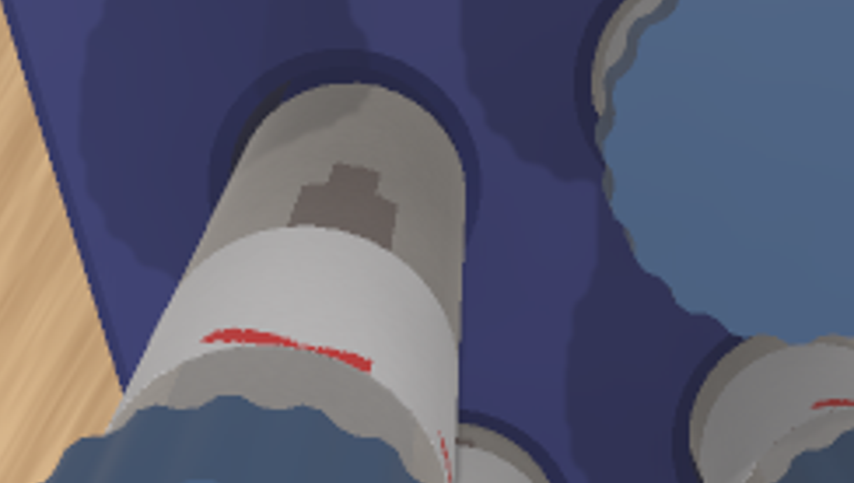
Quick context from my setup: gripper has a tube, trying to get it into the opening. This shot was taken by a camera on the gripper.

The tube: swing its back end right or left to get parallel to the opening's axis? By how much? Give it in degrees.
0°
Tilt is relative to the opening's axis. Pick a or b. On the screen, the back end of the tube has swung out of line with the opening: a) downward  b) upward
a
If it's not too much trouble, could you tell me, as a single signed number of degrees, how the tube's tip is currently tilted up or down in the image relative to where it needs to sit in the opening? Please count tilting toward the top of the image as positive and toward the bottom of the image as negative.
+7°
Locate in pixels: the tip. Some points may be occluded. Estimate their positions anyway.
(352, 192)
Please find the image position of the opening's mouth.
(344, 185)
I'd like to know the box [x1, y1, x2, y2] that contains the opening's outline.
[227, 68, 461, 299]
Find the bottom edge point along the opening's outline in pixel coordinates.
(345, 300)
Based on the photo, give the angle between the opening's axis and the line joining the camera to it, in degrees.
8
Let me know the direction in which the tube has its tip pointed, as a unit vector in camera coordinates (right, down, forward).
[0.00, -0.26, 0.97]
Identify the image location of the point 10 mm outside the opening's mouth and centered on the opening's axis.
(336, 200)
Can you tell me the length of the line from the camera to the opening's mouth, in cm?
18.8 cm
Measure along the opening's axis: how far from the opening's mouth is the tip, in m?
Can't tell exactly when looking along the axis: roughly 0.0000 to 0.0070 m. A look from the side would settle it.
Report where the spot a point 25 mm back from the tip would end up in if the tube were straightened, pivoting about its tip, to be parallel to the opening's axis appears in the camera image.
(331, 234)
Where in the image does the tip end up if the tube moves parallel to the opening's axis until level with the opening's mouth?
(353, 188)
